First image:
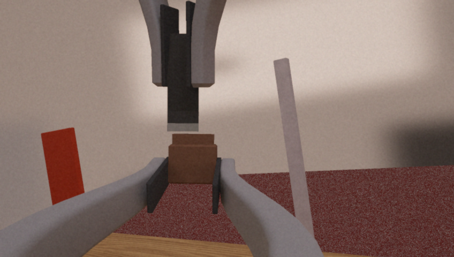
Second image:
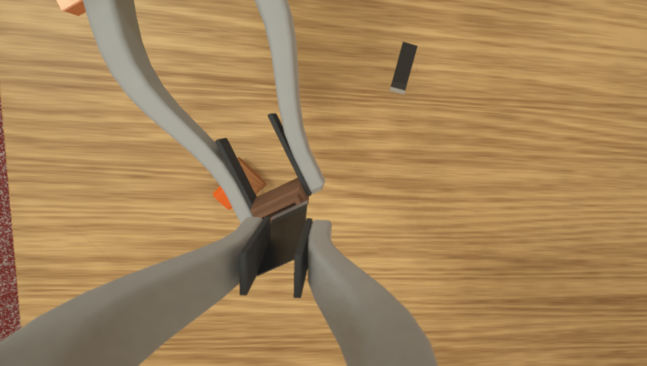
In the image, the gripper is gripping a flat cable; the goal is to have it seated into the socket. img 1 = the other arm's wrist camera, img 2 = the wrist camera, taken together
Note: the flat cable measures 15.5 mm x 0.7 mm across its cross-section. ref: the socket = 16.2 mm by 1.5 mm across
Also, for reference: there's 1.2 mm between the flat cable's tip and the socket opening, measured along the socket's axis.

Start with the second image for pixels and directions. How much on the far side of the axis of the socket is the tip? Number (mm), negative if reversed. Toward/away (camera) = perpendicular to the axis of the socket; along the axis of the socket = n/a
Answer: -3.0
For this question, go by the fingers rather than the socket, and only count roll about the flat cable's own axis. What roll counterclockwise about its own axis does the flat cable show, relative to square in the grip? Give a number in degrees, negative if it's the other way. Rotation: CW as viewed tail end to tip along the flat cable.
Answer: 27
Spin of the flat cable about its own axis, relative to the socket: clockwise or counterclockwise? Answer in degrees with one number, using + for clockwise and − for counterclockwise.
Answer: 0
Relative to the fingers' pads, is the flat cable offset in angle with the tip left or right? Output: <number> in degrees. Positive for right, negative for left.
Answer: -4
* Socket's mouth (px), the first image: (193, 134)
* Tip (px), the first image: (182, 131)
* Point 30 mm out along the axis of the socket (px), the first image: (194, 72)
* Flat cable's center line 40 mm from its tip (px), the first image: (183, 49)
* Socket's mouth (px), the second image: (277, 212)
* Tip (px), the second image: (289, 209)
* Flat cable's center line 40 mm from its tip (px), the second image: (282, 253)
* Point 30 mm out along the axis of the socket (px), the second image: (269, 244)
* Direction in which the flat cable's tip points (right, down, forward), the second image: [-0.01, -0.30, 0.96]
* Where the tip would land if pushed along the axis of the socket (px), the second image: (290, 208)
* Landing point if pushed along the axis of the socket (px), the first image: (182, 133)
